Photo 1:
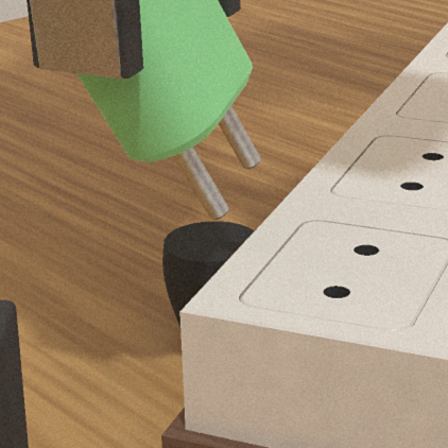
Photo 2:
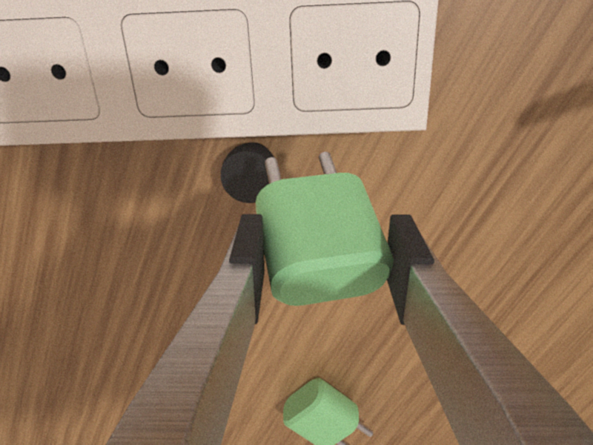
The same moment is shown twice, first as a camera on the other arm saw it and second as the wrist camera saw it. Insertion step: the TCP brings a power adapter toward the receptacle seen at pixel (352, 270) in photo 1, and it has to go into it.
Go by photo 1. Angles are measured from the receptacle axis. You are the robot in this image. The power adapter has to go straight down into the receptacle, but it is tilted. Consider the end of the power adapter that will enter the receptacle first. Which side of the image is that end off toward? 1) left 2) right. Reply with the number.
2
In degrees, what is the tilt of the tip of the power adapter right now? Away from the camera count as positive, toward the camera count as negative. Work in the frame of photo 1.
+3°
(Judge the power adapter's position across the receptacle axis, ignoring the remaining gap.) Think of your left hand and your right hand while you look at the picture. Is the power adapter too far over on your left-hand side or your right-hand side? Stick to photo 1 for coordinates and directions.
It's too far over on the left-hand side.
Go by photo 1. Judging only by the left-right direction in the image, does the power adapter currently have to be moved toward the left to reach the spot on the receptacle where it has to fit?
No
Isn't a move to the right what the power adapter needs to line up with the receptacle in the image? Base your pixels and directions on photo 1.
Yes
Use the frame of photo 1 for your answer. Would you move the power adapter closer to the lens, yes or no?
Yes
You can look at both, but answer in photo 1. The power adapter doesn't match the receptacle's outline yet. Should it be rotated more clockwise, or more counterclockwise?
It should be rotated more counterclockwise.
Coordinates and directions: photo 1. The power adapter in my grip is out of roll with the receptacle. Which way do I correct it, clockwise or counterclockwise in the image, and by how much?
Counterclockwise, by 2°.
